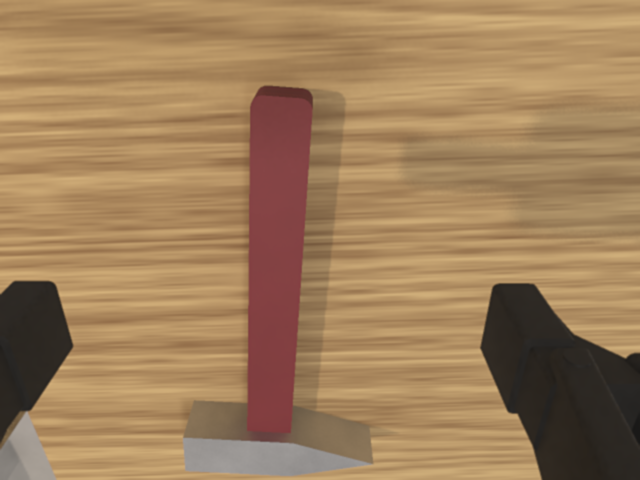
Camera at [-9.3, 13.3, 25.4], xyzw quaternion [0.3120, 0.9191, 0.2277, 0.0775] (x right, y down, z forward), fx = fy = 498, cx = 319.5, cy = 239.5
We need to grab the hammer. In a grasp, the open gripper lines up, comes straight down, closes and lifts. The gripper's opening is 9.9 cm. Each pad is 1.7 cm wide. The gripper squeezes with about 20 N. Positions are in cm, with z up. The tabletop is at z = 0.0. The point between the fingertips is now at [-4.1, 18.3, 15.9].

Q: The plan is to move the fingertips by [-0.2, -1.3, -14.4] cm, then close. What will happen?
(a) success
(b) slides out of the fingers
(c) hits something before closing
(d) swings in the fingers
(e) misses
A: d

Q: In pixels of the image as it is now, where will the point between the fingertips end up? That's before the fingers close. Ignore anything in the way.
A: [284, 117]

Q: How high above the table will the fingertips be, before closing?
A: 1.5 cm

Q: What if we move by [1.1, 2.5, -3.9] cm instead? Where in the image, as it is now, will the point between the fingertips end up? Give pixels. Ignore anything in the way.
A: [308, 311]

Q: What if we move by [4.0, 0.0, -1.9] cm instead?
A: [177, 343]

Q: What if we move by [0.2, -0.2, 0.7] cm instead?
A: [259, 334]

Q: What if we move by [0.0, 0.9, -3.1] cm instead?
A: [303, 272]

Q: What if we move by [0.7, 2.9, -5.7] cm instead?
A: [325, 282]

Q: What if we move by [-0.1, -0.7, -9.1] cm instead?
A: [285, 163]

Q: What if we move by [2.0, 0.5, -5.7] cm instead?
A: [253, 257]
